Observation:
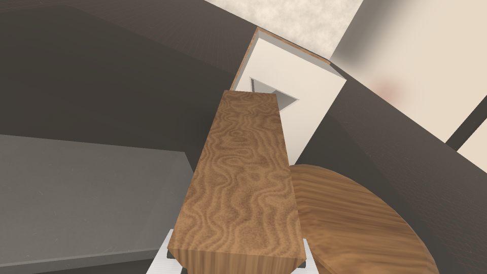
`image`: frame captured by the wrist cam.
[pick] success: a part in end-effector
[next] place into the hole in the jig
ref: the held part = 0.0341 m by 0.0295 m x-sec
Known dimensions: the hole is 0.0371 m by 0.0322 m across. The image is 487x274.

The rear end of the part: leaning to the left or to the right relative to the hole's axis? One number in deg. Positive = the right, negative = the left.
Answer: -0.3
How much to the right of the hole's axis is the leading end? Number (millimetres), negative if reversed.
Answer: -13
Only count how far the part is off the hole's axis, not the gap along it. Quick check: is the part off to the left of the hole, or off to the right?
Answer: It's off to the left.
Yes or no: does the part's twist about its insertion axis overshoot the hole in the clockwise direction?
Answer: No
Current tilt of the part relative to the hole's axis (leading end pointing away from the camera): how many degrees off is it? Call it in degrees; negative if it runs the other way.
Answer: -0.4
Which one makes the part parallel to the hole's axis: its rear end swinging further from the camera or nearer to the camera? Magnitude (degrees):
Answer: nearer, 0.4°
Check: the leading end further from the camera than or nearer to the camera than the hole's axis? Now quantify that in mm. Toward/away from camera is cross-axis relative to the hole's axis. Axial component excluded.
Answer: nearer, 4 mm
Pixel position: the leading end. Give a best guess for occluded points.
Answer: (249, 105)
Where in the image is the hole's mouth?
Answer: (267, 102)
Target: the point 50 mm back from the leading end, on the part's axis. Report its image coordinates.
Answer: (246, 138)
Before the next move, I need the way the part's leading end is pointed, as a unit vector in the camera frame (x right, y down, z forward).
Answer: [0.04, -0.44, 0.90]
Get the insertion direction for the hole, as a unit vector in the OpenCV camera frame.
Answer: [0.03, -0.43, 0.90]
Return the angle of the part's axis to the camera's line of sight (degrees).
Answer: 20.0°
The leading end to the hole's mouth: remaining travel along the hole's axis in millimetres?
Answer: 16 mm
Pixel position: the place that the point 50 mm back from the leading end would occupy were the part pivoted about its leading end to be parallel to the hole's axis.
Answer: (247, 138)
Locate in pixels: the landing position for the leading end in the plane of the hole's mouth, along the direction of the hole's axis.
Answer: (249, 98)
